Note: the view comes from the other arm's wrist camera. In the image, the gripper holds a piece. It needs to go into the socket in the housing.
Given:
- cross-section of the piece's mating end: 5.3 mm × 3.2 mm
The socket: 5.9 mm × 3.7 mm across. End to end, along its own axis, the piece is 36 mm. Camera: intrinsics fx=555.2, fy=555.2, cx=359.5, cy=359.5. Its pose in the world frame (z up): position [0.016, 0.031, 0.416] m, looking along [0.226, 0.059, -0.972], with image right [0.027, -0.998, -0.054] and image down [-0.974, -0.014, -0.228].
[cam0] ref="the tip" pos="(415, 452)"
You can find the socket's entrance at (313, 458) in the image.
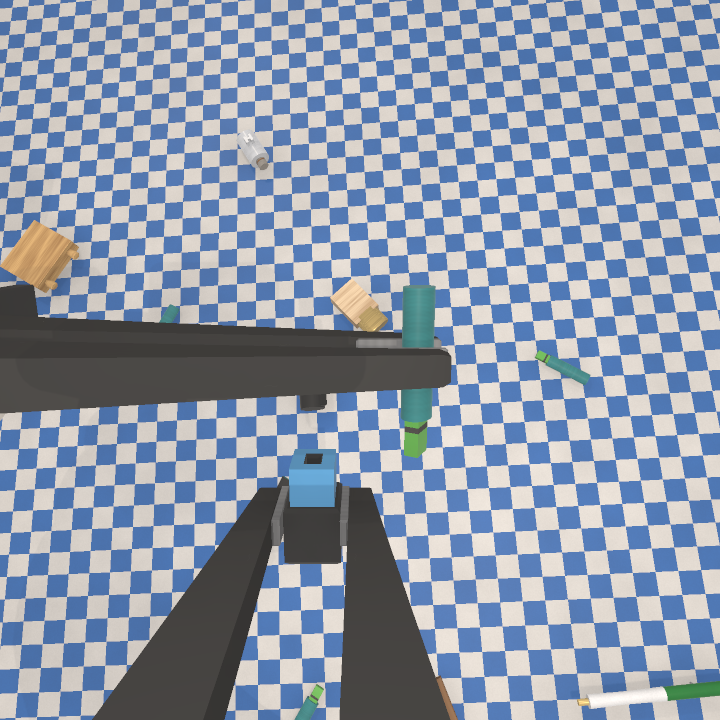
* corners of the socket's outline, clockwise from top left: (307, 454), (322, 454), (320, 463), (304, 463)
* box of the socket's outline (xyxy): [304, 454, 322, 463]
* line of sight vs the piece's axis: 67.5°
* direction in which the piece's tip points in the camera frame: [0.00, 0.97, 0.23]
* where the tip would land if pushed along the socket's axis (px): (414, 478)

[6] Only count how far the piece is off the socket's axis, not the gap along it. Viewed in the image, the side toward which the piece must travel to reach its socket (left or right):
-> Left

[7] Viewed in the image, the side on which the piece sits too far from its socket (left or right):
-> Right

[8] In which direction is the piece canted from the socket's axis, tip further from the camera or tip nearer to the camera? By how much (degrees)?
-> 0.0°

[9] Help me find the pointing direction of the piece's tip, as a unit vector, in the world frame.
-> [-0.90, 0.00, -0.44]

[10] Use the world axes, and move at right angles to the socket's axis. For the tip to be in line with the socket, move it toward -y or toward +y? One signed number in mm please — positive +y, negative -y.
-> 24.1

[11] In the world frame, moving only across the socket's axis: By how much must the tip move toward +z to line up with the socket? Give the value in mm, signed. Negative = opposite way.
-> -8.6

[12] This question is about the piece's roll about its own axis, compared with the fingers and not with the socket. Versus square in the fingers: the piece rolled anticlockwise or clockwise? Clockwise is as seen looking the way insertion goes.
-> clockwise

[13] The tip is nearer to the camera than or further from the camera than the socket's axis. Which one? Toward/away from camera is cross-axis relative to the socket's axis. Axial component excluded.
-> nearer

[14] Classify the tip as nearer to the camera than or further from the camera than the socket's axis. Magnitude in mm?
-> nearer, 10.9 mm

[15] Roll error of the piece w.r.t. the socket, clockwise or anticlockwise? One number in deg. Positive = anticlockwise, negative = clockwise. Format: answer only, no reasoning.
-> -27.9

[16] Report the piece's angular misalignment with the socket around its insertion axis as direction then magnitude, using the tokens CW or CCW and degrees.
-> CW 27.9

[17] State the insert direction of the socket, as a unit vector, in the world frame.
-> [-0.90, 0.00, -0.44]

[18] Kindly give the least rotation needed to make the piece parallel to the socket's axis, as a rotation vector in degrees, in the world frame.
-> [0, 0, 0]
